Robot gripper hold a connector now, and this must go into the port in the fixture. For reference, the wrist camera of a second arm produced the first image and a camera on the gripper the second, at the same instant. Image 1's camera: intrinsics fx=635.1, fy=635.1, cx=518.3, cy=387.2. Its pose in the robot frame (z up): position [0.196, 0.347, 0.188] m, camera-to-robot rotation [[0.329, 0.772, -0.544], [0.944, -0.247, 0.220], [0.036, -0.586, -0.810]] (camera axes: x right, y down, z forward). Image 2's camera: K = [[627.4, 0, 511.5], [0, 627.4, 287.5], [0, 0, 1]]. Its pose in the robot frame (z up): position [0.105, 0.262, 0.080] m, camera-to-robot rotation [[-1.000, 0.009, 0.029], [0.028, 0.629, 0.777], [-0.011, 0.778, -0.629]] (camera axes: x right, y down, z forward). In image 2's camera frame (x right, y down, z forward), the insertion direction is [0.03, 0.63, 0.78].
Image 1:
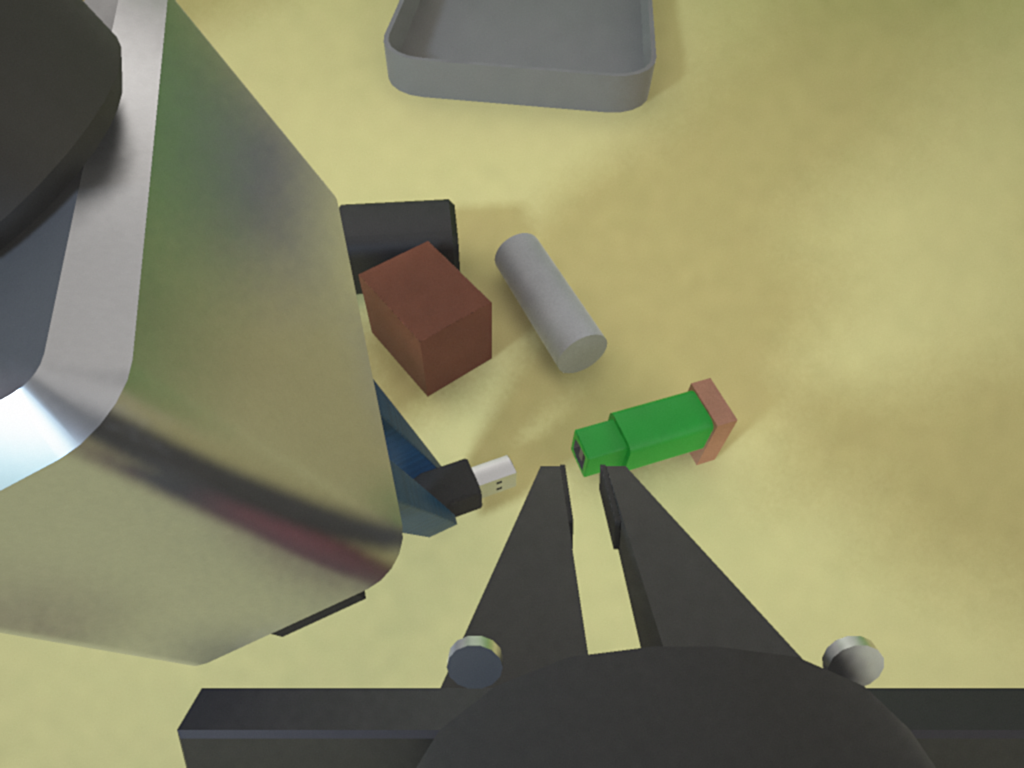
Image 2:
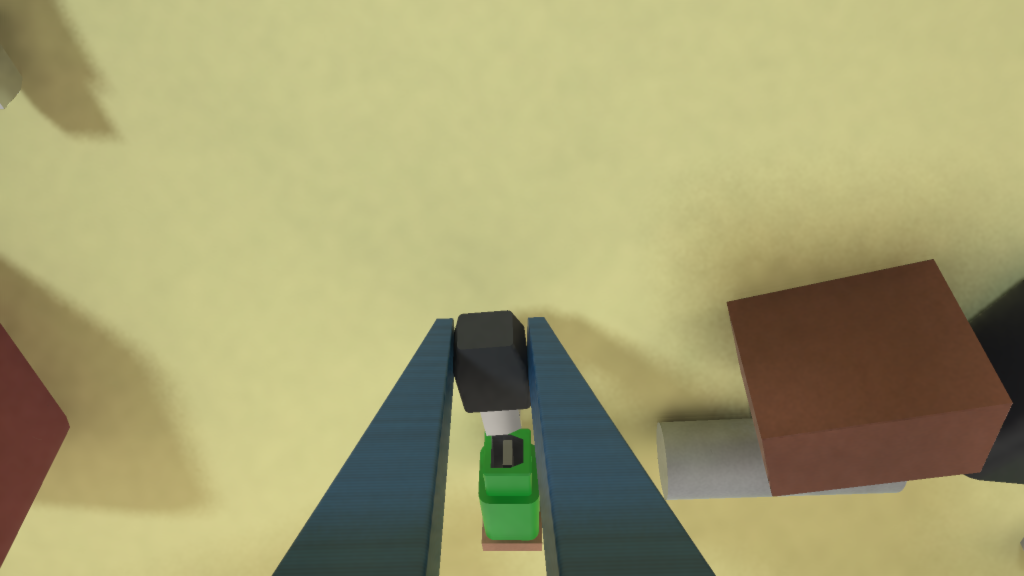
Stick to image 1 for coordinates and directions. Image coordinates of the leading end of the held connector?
[512, 469]
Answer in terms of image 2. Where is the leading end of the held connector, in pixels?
[503, 417]
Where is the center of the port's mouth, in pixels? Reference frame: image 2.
[507, 450]
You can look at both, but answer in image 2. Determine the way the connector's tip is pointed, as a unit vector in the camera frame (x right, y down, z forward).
[0.09, 0.63, 0.77]
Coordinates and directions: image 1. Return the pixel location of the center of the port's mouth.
[578, 454]
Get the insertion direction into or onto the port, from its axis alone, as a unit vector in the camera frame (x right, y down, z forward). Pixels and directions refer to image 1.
[0.94, -0.25, 0.22]
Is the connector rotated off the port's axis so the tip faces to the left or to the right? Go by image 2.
right
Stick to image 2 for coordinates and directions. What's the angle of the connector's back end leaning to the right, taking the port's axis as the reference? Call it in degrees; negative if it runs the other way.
-3.5
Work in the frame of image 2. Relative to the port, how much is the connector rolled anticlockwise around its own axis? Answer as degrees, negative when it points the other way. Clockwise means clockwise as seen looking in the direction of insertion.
2.3
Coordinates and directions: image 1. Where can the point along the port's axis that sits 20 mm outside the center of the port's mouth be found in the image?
[518, 471]
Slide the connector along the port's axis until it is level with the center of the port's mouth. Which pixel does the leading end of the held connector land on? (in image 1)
[579, 449]
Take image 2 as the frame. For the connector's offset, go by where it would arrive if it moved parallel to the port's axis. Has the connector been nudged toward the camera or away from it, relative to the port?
Toward it
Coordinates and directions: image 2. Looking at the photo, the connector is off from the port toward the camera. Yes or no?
Yes
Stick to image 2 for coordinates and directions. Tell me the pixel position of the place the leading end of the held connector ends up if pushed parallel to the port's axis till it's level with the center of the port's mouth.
[507, 461]
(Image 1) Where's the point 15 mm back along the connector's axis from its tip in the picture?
[465, 485]
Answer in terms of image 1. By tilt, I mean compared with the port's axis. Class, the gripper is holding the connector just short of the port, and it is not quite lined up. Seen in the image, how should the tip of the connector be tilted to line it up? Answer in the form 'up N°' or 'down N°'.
down 3.2°
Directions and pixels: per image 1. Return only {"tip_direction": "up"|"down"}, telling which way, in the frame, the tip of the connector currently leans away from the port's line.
{"tip_direction": "up"}
